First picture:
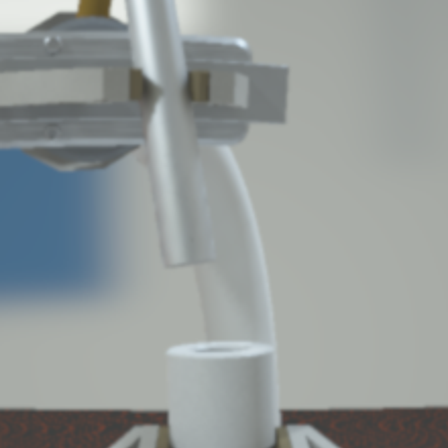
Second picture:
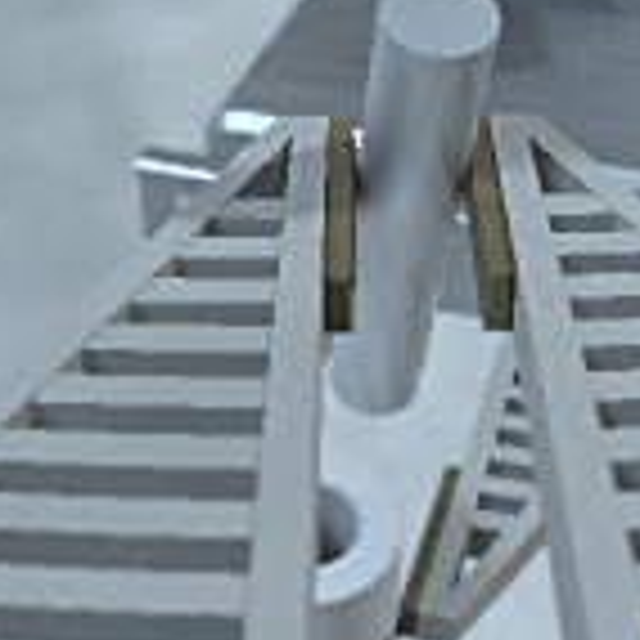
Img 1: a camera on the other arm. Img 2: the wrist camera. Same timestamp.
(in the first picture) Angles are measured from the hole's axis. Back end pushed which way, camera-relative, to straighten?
Toward the camera.
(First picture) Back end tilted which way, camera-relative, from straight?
Away from the camera.
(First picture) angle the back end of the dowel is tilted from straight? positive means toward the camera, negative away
-3.0°
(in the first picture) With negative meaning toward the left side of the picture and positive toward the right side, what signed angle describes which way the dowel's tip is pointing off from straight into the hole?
+6.6°
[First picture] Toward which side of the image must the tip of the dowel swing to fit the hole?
Left
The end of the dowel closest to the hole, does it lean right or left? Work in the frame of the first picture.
It leans right.
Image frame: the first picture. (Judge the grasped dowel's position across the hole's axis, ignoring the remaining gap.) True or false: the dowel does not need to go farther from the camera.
False
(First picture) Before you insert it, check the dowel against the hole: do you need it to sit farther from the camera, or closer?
Farther
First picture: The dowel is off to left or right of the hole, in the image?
Left
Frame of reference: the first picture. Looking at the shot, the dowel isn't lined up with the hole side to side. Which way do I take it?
Right
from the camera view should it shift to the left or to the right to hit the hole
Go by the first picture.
to the right
